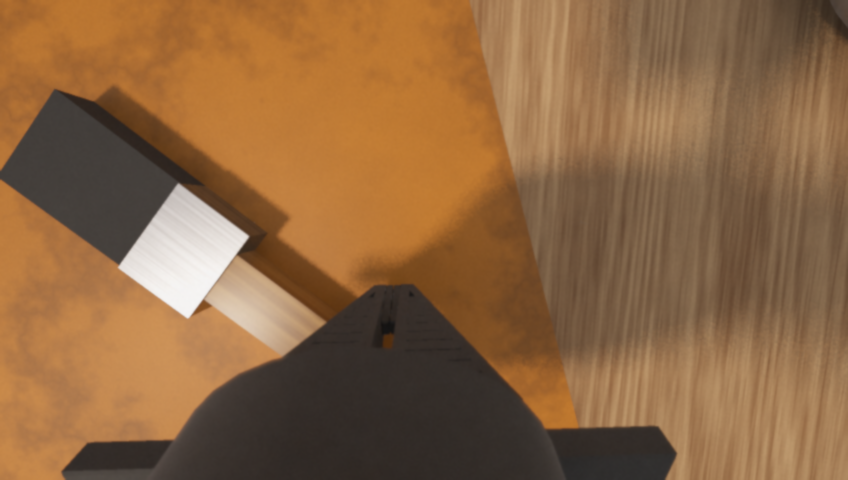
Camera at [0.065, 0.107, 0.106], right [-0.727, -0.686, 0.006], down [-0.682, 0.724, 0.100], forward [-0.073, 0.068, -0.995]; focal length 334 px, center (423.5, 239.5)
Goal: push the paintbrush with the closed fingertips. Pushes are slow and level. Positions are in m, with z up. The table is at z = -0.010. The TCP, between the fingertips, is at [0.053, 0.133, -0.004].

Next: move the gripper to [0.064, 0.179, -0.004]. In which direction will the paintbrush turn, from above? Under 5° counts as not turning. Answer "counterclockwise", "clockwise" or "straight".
clockwise
